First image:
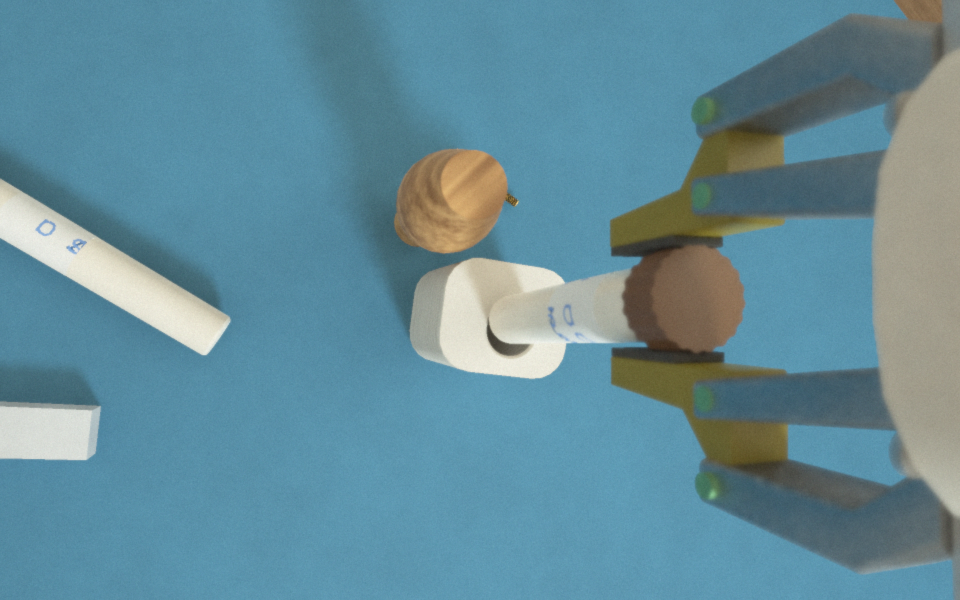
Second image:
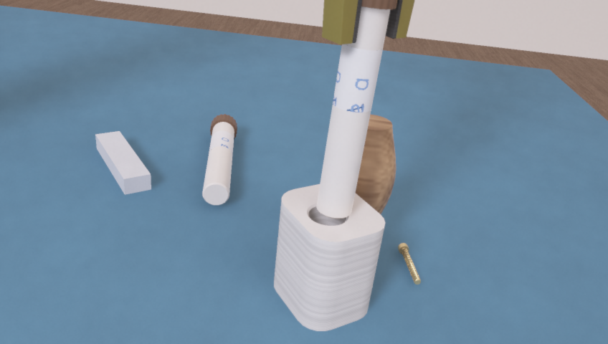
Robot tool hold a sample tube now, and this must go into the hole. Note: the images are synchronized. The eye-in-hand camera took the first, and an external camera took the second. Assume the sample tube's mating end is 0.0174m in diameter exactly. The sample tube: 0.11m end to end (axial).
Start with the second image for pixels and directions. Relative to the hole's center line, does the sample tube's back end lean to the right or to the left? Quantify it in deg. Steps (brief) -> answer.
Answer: Tip at (333, 210)
50 mm back along its center line: (350, 115)
If it were straight, that would be at (347, 116)
The difference has a component of 2.7 px to the right
At about 2.23 px/mm, that's 2.7 / 2.23 = 1.2 mm
Its back end leans asin(1.2 / 50) = 1° that way, so its tip points to the left
Answer: Right, 1°
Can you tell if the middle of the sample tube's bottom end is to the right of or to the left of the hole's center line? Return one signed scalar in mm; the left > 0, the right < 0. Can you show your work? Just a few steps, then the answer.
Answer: Tip at (333, 210), hole at (327, 213)
Gap along the axis ≈ 0.5 mm
Pushed straight in, it lands at (333, 211)
Its miss has a component of 5.4 px to the right
Scale that way ≈ 2.05 px/mm
Offset = 5.4 / 2.05 = 2.6 mm
Answer: -2.6
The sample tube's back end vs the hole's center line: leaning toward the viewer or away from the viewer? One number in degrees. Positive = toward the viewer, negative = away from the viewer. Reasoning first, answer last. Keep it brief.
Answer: If it were straight, the sample tube would be seen about 58° from end-on
It's seen about 60° from end-on
Its back end leans 60 - 58 = 2° away from the viewer, so its tip points toward the viewer
Answer: -2
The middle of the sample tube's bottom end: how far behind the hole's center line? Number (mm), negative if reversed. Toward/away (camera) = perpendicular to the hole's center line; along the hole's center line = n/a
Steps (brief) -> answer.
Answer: The second image: tip at (333, 210), hole at (327, 213)
The first image: tip at (510, 319), hole at (511, 330)
Let g be the gap along the axis, d the offset away from the second image's camera, and s the offset to the right in the second image
s ≈ 2.6 mm
In the second image it looks 2.1 mm out along the axis: 0.85 g + 0.53 d = 2.1
In the first image it looks -0.5 mm out along the axis: 0.35 g - 0.71 d + 0.61 s = -0.5
Solving: g = 0.5 mm, d = 3.2 mm
Answer: 3.2
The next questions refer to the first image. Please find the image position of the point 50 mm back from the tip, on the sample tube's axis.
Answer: (569, 312)
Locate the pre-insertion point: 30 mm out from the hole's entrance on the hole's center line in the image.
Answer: (544, 332)
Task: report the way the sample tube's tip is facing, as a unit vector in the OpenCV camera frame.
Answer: [-0.28, 0.07, 0.96]
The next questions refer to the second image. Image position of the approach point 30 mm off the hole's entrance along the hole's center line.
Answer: (335, 159)
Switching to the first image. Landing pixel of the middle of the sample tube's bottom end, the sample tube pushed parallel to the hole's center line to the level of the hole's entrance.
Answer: (510, 319)
